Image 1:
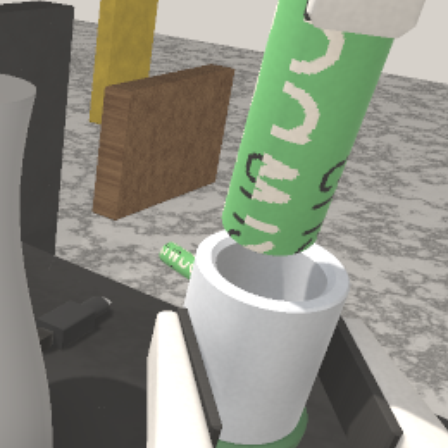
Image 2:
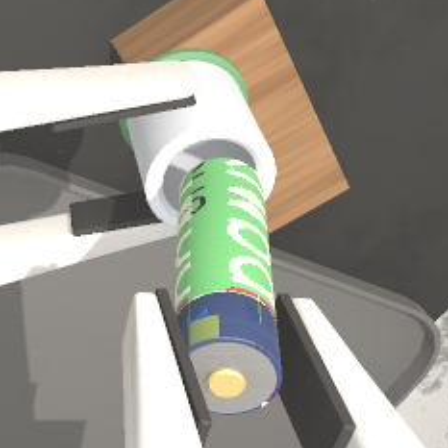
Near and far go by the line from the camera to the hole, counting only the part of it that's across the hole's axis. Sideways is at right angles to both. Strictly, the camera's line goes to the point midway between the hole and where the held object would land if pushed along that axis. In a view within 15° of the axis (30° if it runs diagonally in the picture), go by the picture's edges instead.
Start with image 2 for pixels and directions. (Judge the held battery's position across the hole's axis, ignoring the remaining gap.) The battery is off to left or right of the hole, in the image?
Right

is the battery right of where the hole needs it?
yes

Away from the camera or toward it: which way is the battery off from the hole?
toward

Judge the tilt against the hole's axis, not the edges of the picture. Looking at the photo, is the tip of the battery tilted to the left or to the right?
To the right.

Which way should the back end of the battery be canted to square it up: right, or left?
It should be canted right.

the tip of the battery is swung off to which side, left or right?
right

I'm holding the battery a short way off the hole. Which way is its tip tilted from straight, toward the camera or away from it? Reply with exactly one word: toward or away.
away

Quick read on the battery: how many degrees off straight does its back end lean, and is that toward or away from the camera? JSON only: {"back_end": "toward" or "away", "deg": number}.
{"back_end": "toward", "deg": 5}
